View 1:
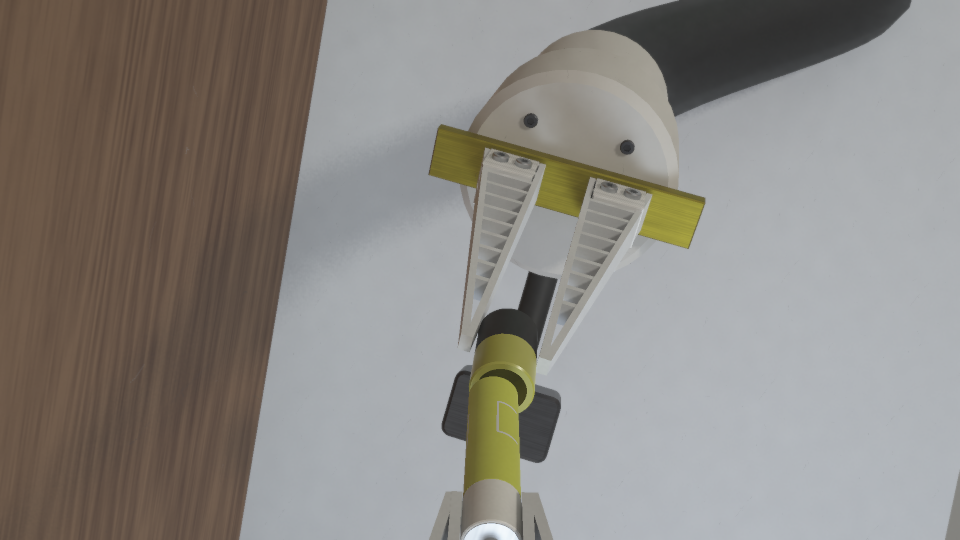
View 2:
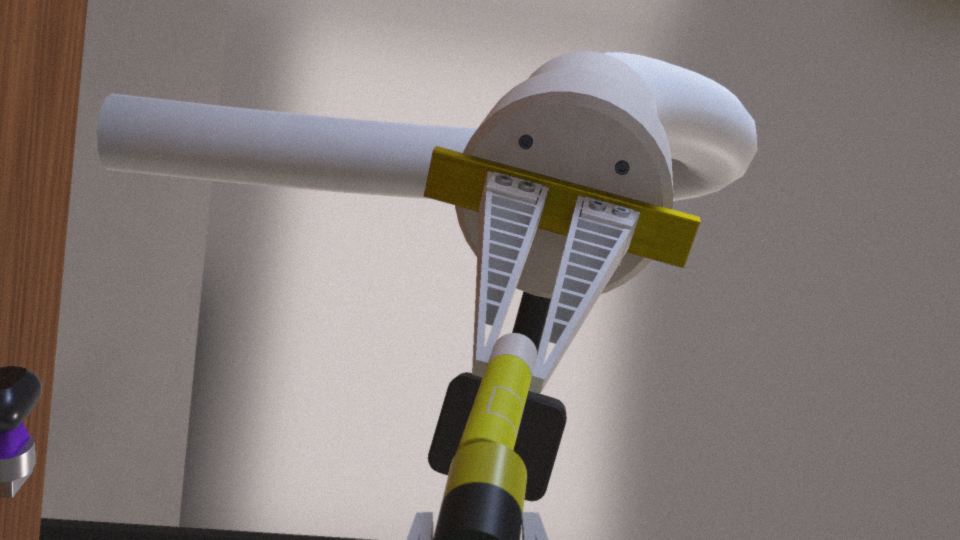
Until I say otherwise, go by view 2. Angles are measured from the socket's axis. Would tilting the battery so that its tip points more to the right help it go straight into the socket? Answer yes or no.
yes
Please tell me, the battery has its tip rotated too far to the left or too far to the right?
Too far to the left.
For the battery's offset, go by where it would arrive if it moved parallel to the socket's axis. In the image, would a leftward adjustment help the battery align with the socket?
No
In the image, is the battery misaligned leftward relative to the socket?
Yes
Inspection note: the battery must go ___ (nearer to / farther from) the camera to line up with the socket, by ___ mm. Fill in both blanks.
Nearer to, 1.2 mm
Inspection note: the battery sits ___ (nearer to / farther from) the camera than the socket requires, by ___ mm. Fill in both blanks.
Farther from, 1.2 mm
